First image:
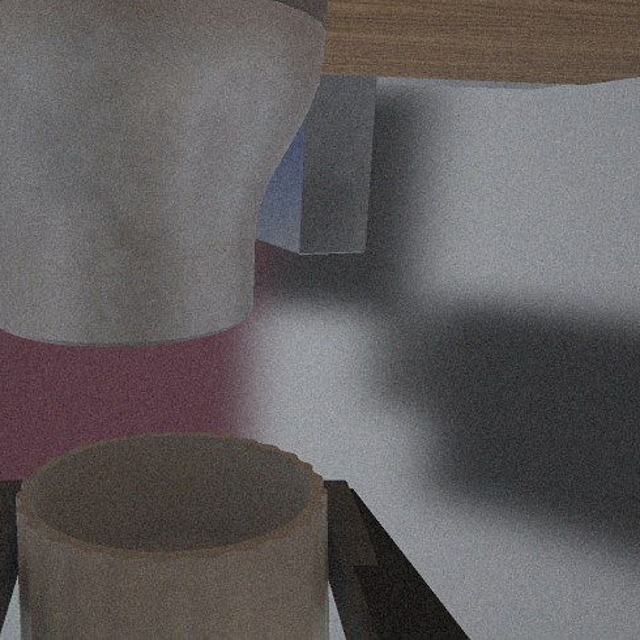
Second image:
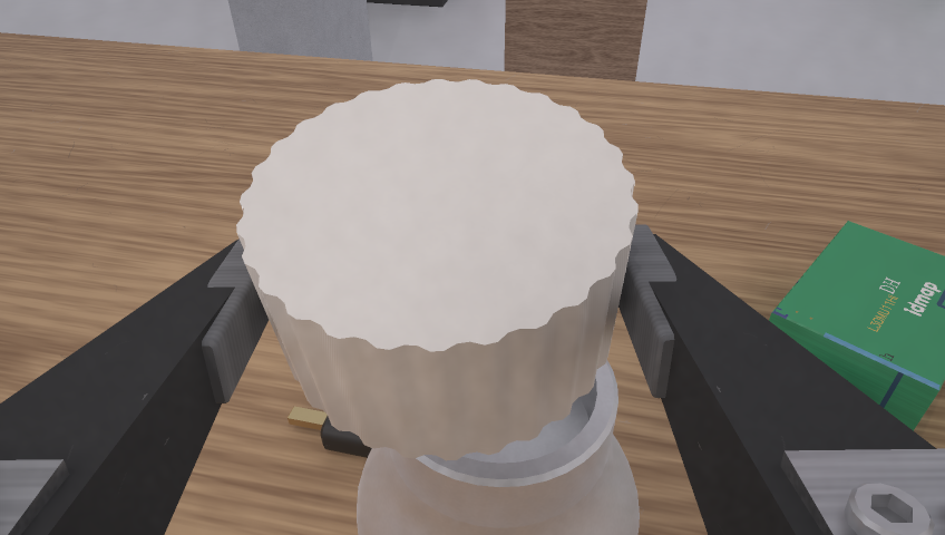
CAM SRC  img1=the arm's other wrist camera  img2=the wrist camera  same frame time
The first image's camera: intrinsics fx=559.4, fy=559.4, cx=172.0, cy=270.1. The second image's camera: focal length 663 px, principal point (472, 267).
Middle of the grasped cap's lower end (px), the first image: (171, 479)
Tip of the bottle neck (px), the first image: (122, 307)
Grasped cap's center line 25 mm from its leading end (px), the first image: (174, 609)
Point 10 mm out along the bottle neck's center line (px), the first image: (123, 355)
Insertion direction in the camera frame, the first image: [0.00, -0.98, -0.19]
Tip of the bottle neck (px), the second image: (499, 380)
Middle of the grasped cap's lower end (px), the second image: (449, 308)
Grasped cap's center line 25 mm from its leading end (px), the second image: (438, 202)
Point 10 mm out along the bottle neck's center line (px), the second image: (500, 347)
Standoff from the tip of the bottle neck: 30.7 mm
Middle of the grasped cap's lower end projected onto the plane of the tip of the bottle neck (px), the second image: (453, 420)
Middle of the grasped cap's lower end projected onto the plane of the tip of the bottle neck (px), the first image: (171, 322)

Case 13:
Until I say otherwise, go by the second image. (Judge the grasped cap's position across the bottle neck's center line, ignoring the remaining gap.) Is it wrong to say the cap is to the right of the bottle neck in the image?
Yes

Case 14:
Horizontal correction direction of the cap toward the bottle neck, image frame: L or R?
R

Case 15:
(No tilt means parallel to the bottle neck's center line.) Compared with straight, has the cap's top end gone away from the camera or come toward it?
Toward

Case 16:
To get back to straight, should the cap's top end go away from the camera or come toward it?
Away

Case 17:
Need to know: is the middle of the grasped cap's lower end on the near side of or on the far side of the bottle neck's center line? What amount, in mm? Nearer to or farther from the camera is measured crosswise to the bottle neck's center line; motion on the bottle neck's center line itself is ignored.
Near side, 10.5 mm

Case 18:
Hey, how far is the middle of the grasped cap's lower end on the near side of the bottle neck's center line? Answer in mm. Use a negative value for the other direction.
+10.5

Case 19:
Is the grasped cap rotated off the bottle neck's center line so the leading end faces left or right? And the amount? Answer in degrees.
Right, 1 degree

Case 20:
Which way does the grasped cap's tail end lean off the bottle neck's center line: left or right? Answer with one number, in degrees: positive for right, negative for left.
-1
